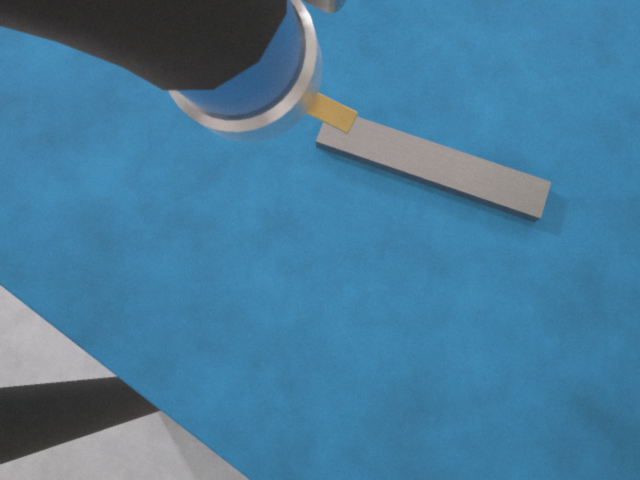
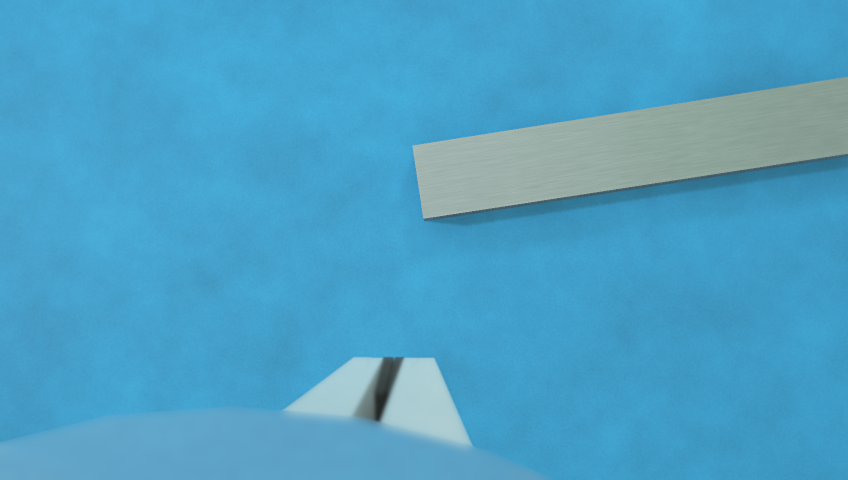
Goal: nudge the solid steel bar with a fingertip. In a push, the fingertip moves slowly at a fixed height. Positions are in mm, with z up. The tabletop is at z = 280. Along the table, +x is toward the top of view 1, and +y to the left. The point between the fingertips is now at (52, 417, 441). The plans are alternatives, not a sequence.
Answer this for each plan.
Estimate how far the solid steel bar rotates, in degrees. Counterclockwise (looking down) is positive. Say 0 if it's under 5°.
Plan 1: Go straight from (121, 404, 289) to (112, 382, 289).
0
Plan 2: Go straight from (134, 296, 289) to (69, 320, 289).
22
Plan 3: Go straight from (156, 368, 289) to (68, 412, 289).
24
